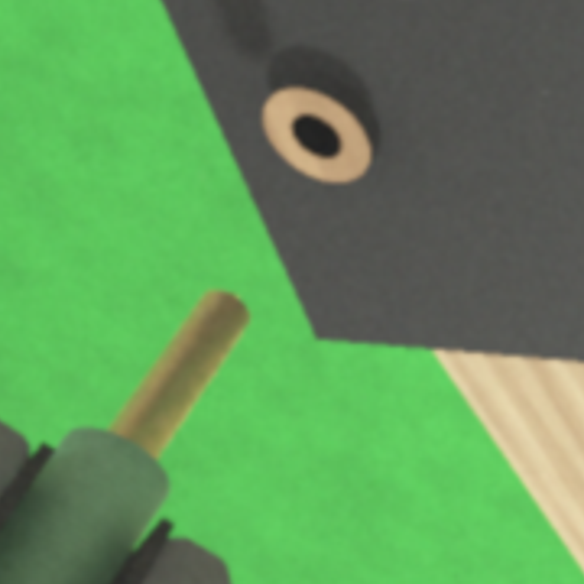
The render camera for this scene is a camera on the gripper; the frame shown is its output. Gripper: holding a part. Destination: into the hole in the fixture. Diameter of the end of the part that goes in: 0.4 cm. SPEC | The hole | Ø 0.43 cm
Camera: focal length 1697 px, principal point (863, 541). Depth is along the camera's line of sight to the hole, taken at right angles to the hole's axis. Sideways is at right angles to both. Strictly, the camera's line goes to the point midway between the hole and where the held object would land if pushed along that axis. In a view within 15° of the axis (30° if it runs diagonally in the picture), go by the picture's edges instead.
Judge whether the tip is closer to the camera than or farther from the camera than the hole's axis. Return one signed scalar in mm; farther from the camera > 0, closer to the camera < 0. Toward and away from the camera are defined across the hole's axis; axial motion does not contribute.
10

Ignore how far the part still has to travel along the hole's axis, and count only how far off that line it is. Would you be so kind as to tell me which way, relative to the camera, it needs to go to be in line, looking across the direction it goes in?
Toward the camera

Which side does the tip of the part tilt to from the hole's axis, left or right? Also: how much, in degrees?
0 degrees

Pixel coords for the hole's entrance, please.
(316, 136)

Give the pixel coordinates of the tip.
(229, 304)

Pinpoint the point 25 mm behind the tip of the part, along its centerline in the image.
(67, 538)

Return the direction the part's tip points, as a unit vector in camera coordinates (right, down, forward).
[0.22, -0.75, 0.63]

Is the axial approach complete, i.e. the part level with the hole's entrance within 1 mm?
no

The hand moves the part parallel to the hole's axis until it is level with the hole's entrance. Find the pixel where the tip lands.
(290, 217)

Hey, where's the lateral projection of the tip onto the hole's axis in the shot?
(254, 223)
